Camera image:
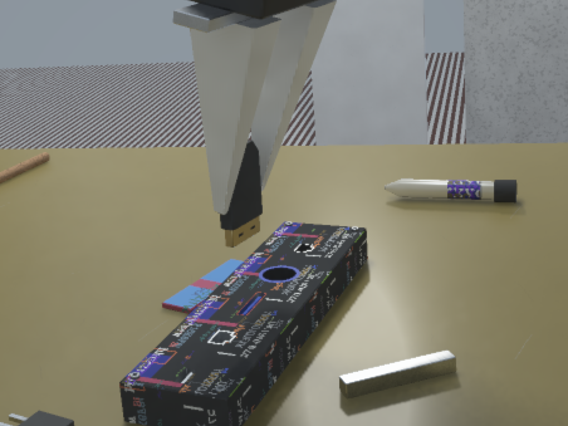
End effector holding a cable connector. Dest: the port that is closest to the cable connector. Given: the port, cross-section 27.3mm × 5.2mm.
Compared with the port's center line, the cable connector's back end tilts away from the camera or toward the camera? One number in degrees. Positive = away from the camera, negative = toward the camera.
2

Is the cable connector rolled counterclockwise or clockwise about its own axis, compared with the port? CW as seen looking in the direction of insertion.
Clockwise

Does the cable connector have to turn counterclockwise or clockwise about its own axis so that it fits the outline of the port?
Counterclockwise

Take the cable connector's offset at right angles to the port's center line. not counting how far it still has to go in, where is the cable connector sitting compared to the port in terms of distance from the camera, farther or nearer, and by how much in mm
nearer, 3 mm

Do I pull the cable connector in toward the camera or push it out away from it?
Push it out away from the camera, 3 mm.

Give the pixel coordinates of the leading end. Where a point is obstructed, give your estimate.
(243, 238)

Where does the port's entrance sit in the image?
(251, 303)

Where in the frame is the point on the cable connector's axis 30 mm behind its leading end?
(239, 181)

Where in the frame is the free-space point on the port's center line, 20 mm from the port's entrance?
(248, 268)

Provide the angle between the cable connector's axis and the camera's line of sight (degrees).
71 deg

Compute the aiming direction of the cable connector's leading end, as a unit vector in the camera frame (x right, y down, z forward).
[0.08, 0.97, 0.24]

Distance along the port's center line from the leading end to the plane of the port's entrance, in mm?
38 mm

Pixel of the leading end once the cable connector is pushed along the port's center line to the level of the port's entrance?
(249, 306)

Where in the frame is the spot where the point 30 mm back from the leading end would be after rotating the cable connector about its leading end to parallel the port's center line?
(238, 182)
